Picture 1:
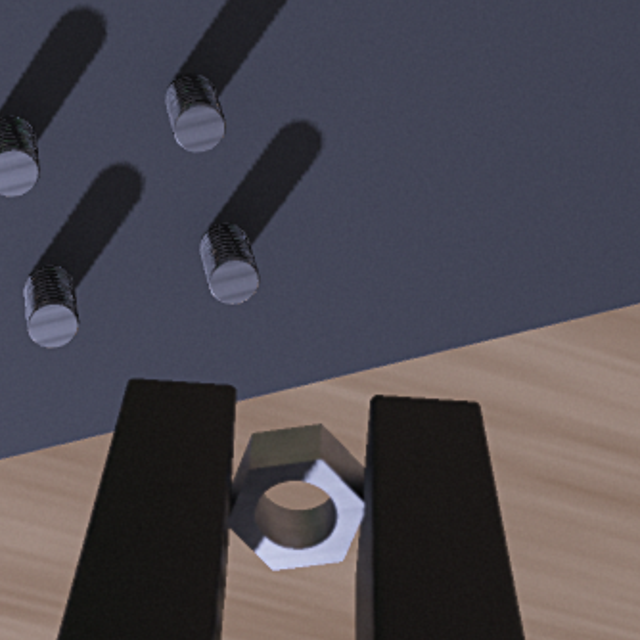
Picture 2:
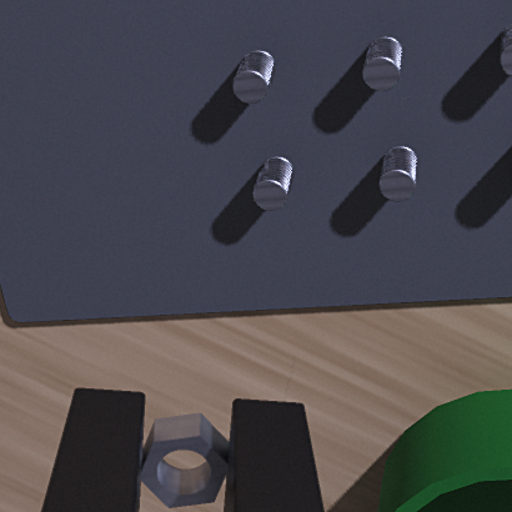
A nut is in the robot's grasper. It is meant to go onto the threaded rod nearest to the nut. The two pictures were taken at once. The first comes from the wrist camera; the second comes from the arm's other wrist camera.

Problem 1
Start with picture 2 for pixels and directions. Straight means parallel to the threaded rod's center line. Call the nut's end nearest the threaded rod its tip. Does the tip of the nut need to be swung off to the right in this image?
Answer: Yes.

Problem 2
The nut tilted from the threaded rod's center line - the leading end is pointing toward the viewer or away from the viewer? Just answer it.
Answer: away
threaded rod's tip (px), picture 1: (199, 129)
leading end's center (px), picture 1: (298, 476)
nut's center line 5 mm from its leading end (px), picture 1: (296, 514)
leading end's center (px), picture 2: (185, 447)
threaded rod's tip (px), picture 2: (269, 195)
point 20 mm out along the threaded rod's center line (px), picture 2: (250, 254)
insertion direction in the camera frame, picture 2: [0.23, -0.40, 0.88]
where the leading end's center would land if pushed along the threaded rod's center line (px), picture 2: (269, 195)
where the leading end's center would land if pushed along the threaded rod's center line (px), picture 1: (200, 129)
